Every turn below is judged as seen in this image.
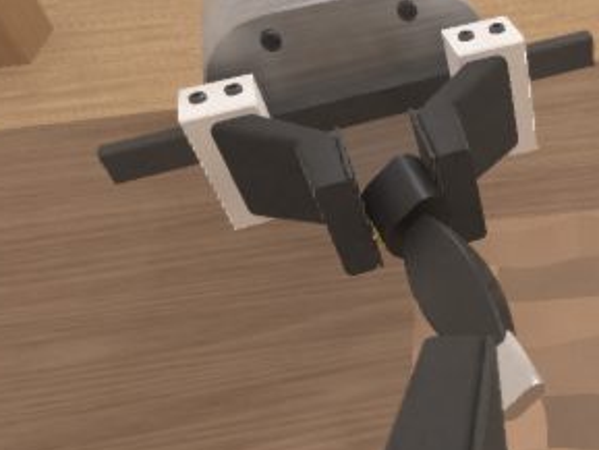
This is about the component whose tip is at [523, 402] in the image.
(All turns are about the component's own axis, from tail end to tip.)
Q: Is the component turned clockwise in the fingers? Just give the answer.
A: no
